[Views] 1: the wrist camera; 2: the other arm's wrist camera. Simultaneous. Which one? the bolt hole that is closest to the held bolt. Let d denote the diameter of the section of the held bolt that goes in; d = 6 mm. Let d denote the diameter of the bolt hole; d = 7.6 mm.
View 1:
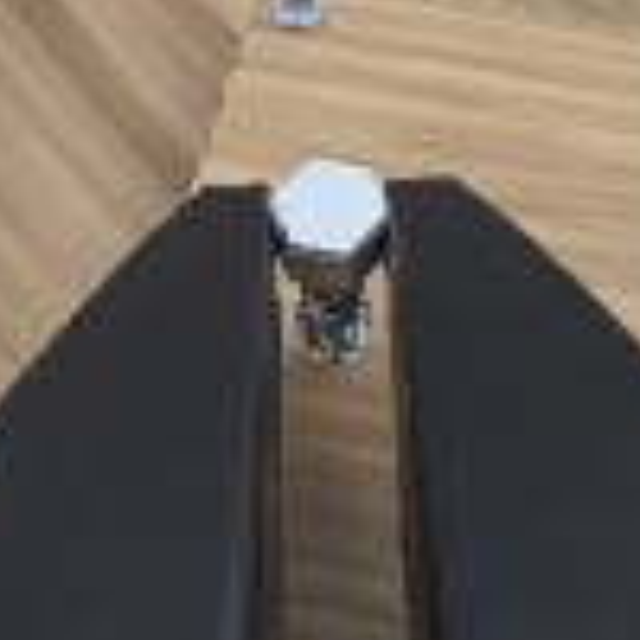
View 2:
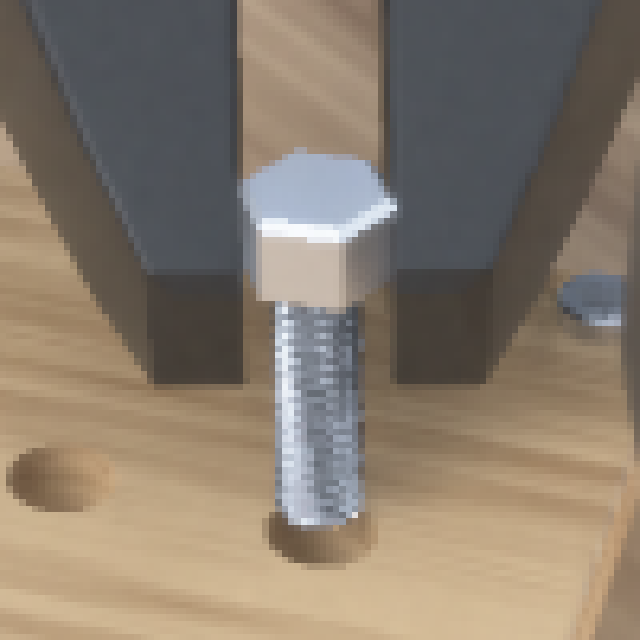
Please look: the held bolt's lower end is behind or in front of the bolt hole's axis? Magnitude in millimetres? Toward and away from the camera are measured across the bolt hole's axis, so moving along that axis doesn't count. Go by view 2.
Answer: 2.8 mm behind
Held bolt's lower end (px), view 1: (335, 337)
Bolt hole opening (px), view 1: (333, 313)
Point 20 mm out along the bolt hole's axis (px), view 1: (320, 212)
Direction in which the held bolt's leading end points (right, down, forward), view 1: [0.03, 0.55, 0.84]
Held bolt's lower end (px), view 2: (319, 503)
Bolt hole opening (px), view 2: (321, 531)
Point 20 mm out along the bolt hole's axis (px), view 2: (331, 288)
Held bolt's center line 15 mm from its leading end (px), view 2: (317, 322)
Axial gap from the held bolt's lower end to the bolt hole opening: 0.3 mm
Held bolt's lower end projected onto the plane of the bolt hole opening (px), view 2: (319, 506)
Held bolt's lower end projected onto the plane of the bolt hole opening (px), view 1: (335, 338)
